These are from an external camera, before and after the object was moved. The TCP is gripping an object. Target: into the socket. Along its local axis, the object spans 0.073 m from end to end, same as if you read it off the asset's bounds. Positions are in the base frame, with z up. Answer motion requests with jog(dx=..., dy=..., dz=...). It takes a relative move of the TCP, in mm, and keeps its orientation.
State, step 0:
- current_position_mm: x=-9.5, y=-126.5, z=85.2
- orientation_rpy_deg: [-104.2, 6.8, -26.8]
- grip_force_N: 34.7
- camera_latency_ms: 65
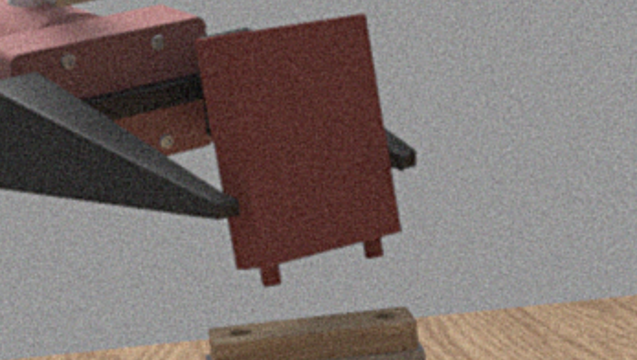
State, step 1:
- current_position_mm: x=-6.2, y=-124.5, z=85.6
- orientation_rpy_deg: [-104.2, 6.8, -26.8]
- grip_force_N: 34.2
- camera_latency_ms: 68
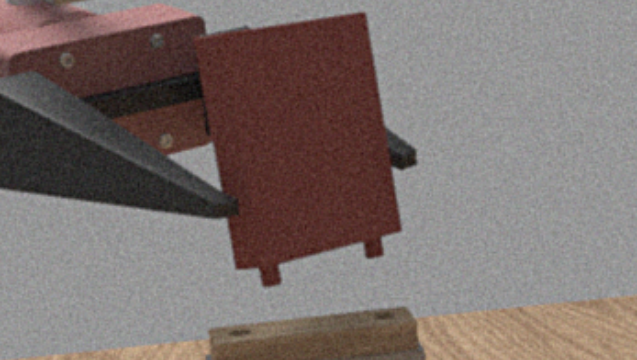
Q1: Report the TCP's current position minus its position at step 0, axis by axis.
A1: x=3.3, y=2.0, z=0.4

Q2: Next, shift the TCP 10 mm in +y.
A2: jog(dx=0.0, dy=10.0, dz=0.0)
